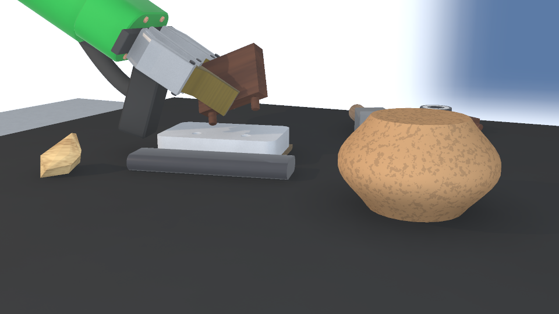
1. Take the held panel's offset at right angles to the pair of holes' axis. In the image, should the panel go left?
Yes
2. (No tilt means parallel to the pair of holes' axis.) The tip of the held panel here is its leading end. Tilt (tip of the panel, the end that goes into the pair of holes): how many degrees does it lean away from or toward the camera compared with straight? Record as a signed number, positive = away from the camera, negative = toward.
-34.1°
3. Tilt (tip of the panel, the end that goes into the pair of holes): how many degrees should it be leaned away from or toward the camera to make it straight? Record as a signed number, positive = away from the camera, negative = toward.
34.1°
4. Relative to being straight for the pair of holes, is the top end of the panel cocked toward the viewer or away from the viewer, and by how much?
Away from the viewer, 34.1°
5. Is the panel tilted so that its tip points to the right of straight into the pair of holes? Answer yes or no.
yes
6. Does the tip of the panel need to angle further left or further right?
Further left
